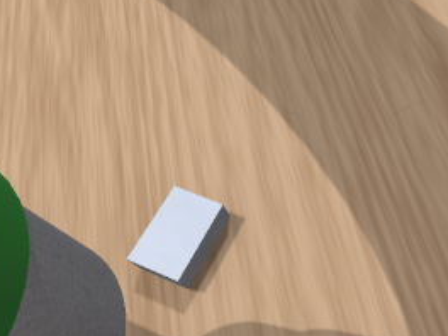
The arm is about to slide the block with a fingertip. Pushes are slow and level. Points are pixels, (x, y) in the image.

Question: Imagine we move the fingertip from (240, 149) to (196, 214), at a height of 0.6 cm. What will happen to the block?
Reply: It slides along with almost no turn.
